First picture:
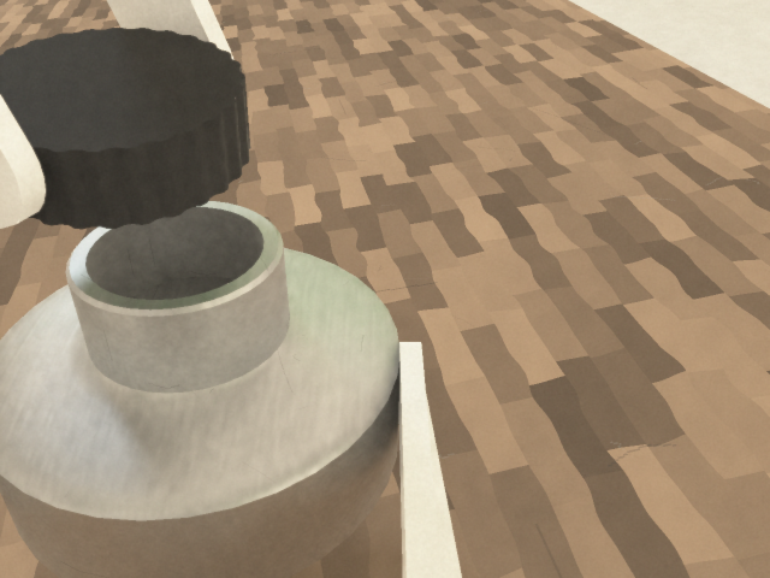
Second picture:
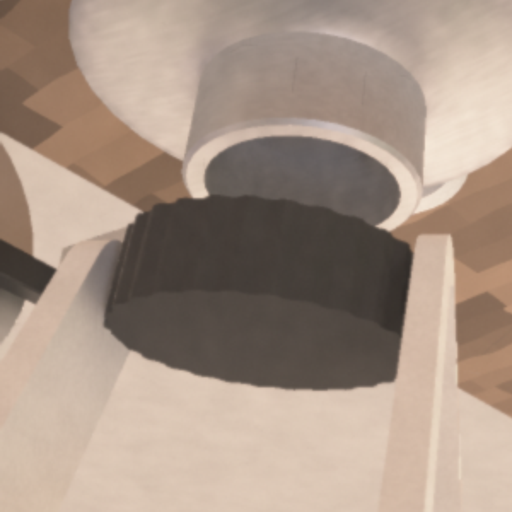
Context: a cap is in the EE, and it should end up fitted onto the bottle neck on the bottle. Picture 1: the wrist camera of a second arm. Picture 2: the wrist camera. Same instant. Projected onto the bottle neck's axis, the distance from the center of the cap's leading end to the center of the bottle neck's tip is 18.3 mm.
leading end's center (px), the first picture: [122, 153]
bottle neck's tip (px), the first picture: [176, 248]
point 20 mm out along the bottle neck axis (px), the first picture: [158, 152]
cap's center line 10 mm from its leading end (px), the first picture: [111, 103]
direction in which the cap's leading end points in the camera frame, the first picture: [-0.05, 0.75, 0.66]
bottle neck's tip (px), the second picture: [303, 190]
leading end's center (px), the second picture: [280, 260]
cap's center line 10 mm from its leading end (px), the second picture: [269, 321]
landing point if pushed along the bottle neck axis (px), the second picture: [293, 163]
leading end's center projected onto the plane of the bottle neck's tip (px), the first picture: [141, 239]
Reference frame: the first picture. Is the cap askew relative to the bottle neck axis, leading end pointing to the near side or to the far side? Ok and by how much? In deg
far side, 6.6°
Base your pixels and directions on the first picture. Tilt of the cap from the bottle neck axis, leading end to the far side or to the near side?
far side
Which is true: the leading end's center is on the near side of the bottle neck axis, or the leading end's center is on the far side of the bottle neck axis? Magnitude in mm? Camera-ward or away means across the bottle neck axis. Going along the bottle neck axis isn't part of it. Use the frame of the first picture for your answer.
far side, 5.9 mm
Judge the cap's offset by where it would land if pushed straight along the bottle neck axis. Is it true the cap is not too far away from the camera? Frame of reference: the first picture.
No
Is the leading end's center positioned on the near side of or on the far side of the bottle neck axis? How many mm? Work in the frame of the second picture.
near side, 8.2 mm
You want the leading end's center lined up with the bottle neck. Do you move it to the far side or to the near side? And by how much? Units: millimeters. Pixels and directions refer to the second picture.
far side, 8.2 mm
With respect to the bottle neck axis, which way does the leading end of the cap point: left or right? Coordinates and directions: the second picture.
right
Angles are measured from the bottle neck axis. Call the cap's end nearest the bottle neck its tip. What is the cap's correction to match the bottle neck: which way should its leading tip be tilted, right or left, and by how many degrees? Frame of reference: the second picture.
Left, 2.7 degrees
